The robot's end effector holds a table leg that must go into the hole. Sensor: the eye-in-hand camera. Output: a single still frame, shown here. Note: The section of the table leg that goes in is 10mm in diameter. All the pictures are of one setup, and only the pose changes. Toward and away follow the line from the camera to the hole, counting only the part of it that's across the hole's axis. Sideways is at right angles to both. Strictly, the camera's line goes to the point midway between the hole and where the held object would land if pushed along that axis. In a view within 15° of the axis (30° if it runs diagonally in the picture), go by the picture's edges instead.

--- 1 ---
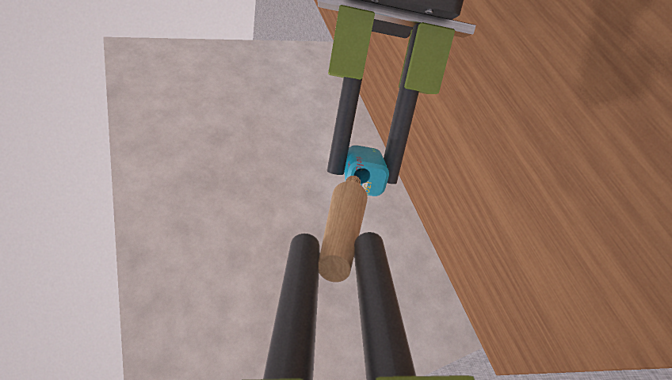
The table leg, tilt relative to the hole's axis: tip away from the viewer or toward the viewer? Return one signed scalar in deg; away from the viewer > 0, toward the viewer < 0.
2

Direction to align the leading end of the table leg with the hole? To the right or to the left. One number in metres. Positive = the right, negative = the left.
0.0065

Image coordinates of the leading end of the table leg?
[353, 182]

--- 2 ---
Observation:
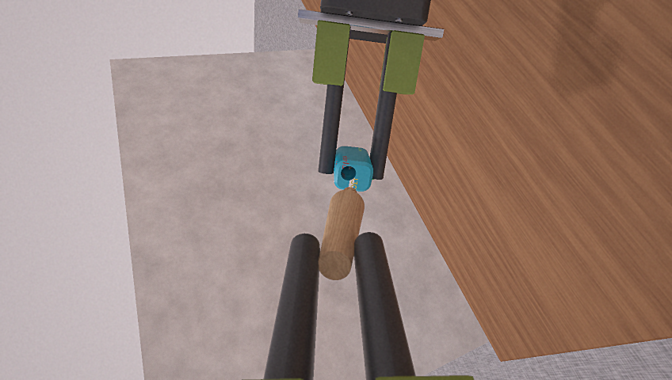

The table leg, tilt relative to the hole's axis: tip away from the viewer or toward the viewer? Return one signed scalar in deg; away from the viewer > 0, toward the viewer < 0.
7

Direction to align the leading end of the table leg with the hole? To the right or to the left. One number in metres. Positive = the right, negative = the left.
0.0008

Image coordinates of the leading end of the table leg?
[349, 193]

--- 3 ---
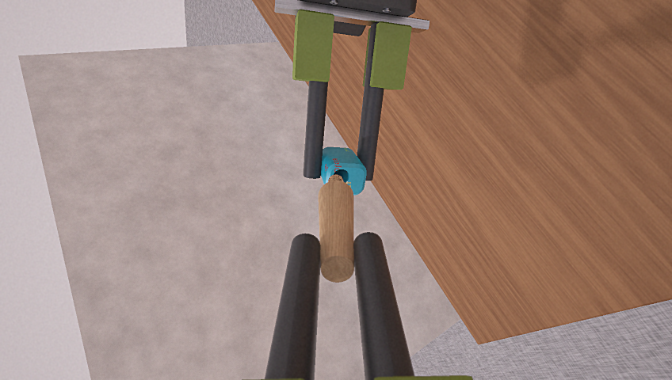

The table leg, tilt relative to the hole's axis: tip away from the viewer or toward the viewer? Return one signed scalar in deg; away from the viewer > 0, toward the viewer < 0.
4

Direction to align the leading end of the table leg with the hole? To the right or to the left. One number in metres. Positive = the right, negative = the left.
0.0044

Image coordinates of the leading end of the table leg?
[335, 181]

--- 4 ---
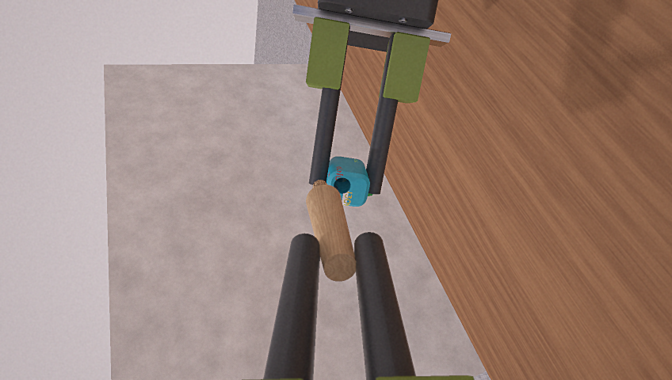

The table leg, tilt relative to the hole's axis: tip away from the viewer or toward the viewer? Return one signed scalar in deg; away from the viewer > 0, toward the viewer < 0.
-1

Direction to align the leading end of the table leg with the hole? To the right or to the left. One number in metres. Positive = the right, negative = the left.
0.0142

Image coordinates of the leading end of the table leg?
[320, 186]

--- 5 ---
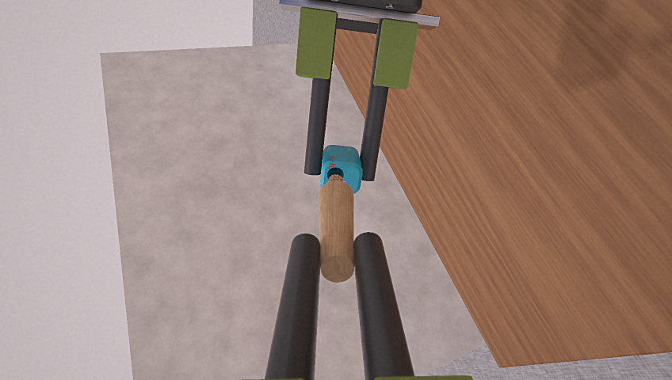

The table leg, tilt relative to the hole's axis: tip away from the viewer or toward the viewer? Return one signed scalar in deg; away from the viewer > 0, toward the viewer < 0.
0

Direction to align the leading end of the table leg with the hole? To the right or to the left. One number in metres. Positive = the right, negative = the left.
0.0000

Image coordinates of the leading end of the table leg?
[335, 181]
